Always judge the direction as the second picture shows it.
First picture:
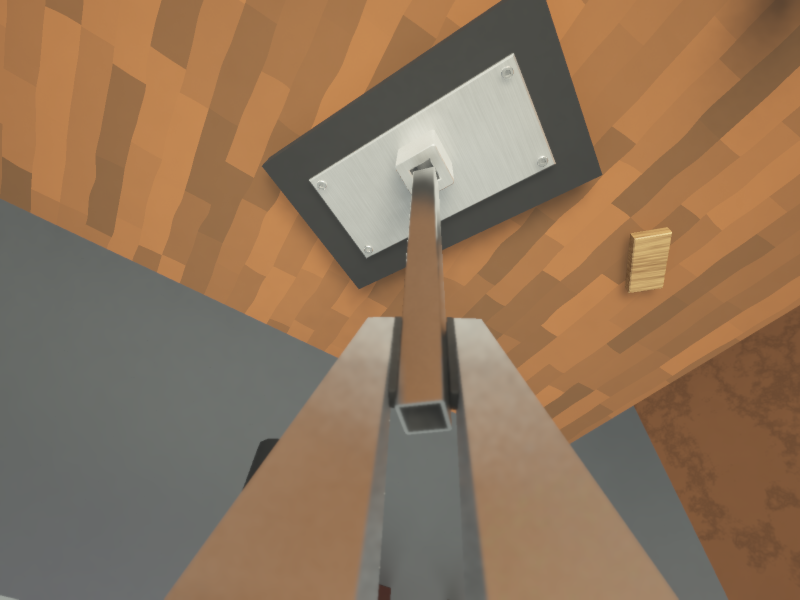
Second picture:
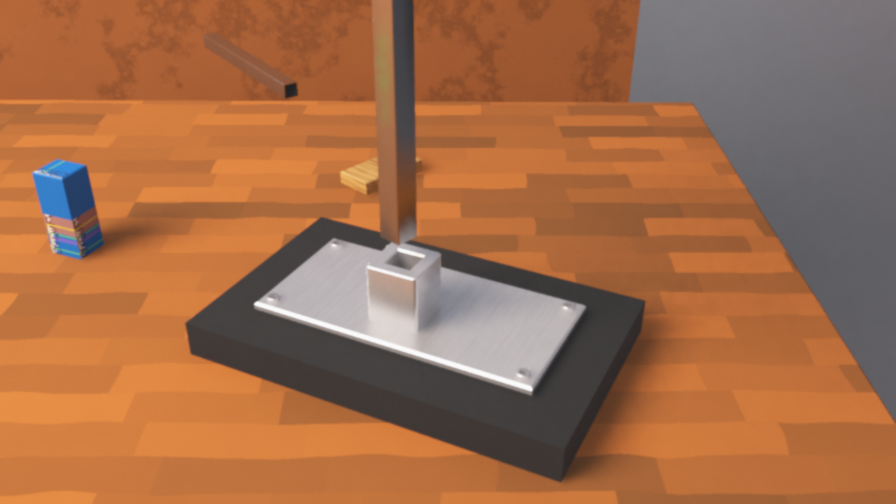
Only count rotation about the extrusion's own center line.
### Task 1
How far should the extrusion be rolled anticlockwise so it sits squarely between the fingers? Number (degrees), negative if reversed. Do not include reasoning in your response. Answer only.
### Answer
-12

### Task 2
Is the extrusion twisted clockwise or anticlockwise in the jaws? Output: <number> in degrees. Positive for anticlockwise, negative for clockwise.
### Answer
+12
